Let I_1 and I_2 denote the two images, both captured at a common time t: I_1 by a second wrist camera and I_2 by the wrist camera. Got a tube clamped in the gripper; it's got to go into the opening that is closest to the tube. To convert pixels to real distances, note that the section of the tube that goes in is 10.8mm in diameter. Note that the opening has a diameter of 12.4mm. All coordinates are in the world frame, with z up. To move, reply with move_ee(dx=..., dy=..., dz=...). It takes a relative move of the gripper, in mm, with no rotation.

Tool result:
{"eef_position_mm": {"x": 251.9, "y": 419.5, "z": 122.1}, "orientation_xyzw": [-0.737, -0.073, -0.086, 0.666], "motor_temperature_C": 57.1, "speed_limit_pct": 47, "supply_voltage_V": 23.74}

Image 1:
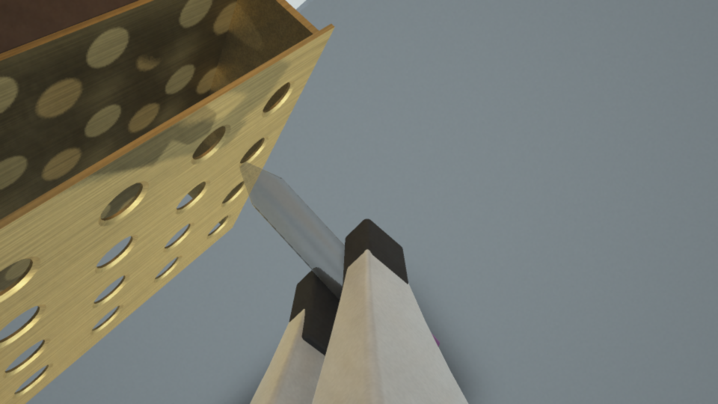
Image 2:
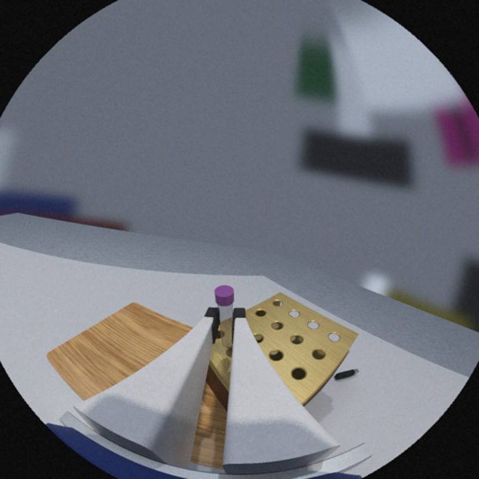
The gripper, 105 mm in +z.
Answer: move_ee(dx=0.0, dy=0.0, dz=105.0)
